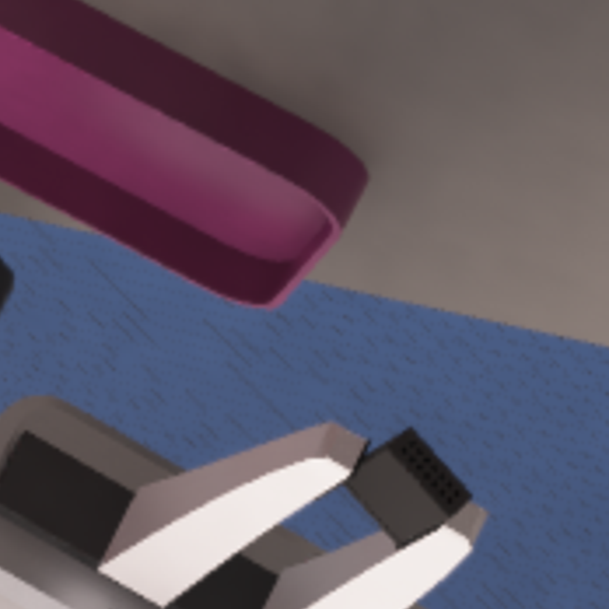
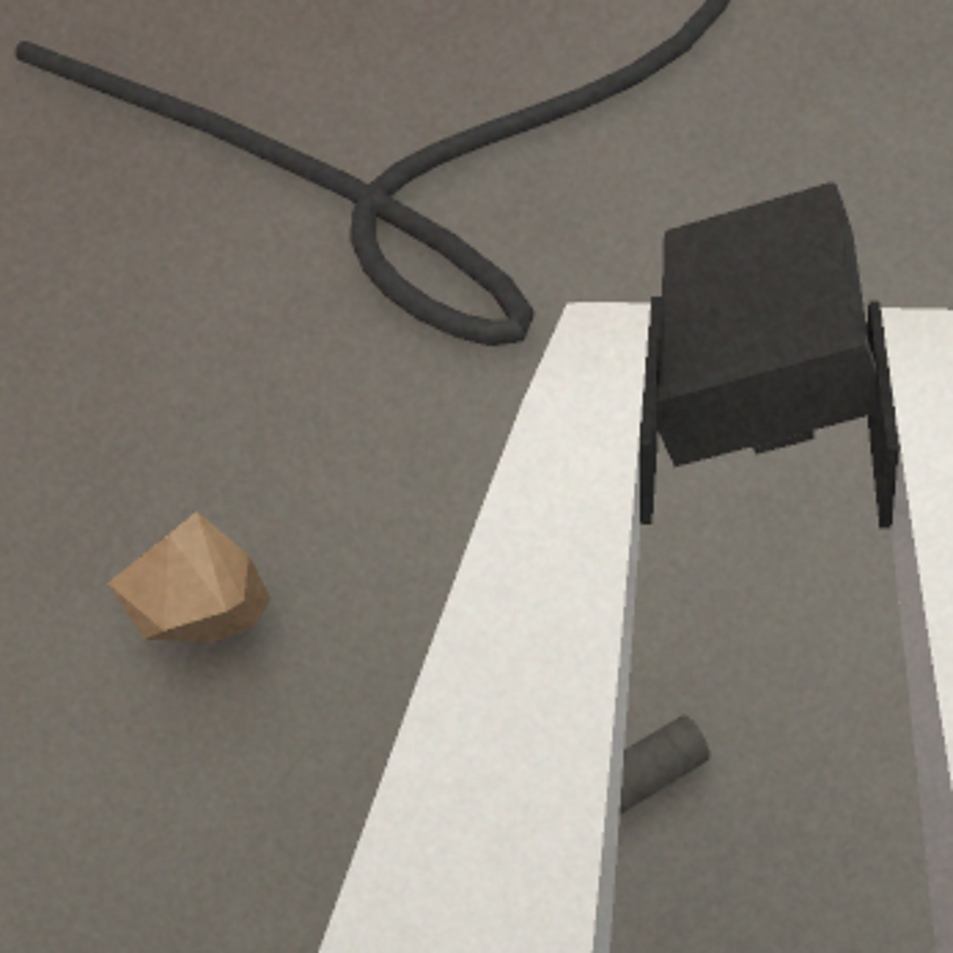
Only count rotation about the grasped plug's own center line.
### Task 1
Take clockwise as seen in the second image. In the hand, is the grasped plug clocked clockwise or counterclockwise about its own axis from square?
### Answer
counterclockwise
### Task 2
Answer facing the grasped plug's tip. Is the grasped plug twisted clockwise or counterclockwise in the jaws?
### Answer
clockwise
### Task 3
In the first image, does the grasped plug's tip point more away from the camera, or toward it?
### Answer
toward
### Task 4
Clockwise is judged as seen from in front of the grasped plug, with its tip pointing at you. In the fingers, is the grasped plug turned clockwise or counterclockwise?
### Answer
clockwise
